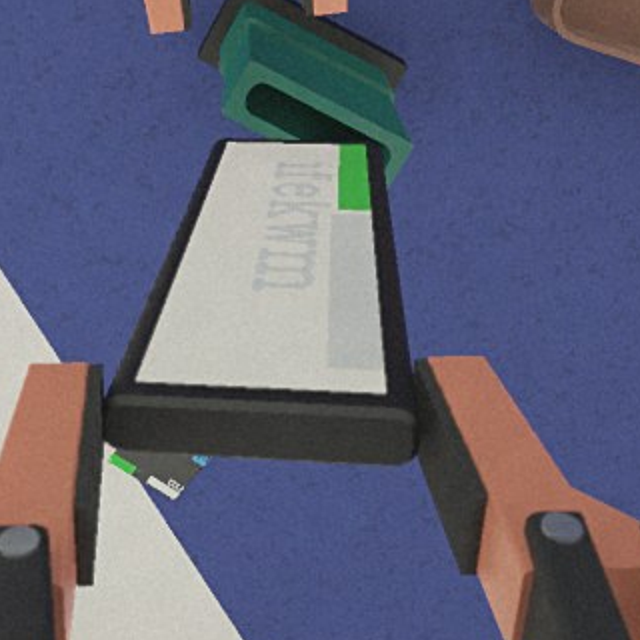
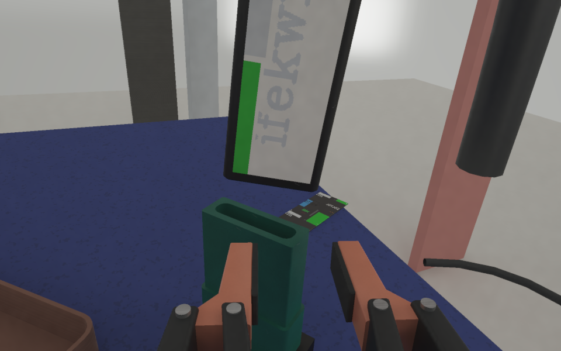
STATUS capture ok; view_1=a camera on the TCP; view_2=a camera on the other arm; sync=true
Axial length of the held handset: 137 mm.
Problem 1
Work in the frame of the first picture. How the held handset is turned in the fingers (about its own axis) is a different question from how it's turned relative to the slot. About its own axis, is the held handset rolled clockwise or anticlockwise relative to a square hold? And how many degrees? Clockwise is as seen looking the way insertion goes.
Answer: 1.4° anticlockwise
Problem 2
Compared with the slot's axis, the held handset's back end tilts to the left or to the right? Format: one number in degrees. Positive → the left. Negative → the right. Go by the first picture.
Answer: +4.8
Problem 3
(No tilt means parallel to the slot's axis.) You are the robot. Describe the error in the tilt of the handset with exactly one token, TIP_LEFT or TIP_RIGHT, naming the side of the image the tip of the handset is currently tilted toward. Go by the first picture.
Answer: TIP_RIGHT
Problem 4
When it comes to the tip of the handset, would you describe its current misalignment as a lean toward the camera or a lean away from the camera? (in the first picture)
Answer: Away
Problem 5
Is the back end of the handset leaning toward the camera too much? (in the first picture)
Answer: Yes
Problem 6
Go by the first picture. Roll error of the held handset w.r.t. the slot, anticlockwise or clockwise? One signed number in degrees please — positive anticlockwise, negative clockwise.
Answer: +28.6
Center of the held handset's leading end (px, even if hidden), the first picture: (296, 155)
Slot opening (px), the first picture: (318, 129)
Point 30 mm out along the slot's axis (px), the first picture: (326, 164)
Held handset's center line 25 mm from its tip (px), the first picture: (292, 184)
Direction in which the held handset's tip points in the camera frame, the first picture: [0.11, -0.31, 0.94]
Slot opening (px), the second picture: (254, 219)
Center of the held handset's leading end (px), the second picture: (270, 182)
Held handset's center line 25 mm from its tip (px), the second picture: (278, 134)
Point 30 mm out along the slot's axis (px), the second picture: (255, 166)
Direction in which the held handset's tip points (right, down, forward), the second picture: [-0.15, 0.86, 0.48]
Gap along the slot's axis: 21.9 mm
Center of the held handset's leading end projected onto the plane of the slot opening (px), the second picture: (268, 220)
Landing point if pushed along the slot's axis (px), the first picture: (292, 130)
